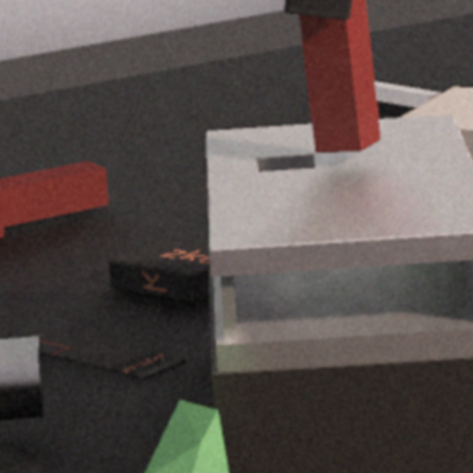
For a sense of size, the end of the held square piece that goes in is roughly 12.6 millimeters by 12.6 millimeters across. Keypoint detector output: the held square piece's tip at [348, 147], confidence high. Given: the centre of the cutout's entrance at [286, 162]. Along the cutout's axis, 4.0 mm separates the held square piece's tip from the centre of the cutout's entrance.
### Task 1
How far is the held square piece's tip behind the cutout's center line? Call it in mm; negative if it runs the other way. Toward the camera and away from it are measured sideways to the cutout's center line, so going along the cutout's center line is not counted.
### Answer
-3.6

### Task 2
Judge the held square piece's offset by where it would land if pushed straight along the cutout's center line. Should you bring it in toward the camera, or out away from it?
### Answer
Out away from it

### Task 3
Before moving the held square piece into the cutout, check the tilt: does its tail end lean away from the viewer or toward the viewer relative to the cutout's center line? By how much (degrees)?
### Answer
Away, 3.0°

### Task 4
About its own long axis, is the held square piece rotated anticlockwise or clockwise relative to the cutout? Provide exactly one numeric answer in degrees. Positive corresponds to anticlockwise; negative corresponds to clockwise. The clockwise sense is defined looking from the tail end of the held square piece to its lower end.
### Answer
-26.9

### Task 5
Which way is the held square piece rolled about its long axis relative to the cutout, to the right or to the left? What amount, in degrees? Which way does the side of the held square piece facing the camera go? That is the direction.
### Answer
Left, 26.9°

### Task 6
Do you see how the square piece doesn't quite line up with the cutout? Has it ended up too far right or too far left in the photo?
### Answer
It's ended up too far right.

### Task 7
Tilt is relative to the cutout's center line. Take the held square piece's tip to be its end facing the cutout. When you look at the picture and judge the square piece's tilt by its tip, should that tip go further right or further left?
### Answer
The tip should go further left.

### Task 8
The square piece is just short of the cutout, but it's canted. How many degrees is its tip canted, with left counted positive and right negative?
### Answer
-3.7°

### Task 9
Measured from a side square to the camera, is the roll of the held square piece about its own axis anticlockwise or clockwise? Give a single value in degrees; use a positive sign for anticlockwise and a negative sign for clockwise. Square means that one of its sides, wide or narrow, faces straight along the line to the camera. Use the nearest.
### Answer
-25.0

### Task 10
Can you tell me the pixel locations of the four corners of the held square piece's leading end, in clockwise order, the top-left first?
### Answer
[317, 153], [336, 142], [379, 141], [360, 151]

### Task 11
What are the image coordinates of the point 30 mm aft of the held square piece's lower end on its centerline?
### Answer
[334, 29]

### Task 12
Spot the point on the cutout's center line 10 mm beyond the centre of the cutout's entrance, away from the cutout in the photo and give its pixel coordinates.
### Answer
[283, 124]

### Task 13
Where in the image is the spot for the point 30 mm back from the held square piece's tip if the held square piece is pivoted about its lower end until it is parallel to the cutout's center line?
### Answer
[342, 29]

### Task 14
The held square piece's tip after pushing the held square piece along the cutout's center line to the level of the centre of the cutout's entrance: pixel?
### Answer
[349, 162]
